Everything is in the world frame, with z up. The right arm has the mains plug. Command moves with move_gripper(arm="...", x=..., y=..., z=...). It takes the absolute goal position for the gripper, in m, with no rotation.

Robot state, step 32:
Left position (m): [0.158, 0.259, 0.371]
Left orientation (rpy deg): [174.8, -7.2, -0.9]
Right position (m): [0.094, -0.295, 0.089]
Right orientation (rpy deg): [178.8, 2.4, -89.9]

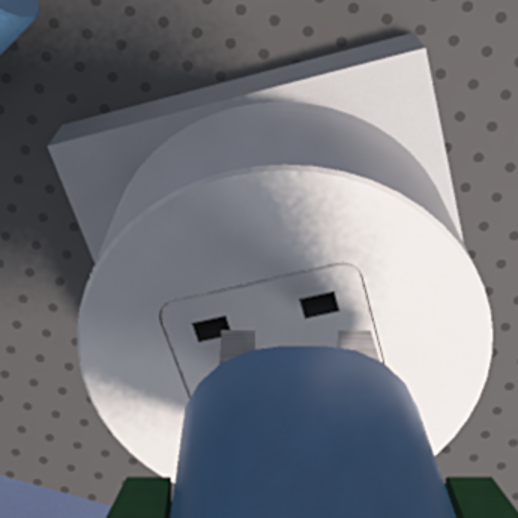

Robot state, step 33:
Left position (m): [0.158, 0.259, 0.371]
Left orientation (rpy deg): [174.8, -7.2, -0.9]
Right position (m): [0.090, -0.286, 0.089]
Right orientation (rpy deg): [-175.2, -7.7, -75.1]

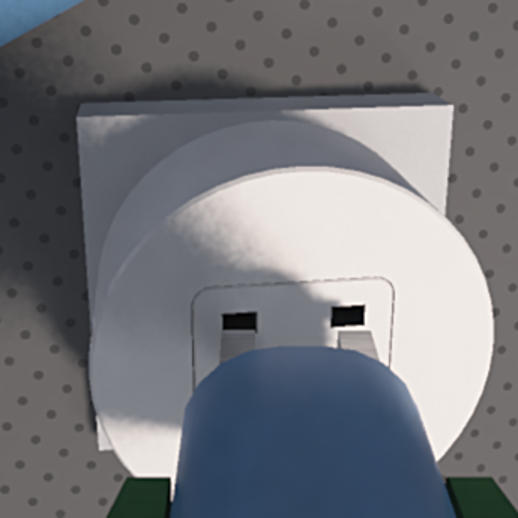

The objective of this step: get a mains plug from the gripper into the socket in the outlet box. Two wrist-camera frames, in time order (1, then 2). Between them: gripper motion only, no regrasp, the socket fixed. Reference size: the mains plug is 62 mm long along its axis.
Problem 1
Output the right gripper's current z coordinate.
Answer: 0.089 m
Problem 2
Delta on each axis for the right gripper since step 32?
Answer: [-0.004, 0.009, 0.000]
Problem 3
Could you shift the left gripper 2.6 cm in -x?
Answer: move_gripper(arm="left", x=0.132, y=0.259, z=0.371)
